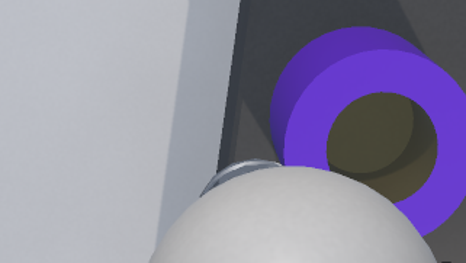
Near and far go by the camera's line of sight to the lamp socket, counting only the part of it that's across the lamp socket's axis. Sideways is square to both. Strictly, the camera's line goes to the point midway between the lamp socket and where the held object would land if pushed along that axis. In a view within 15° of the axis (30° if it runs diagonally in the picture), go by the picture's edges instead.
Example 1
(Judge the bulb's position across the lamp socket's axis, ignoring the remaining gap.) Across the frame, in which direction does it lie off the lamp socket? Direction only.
left
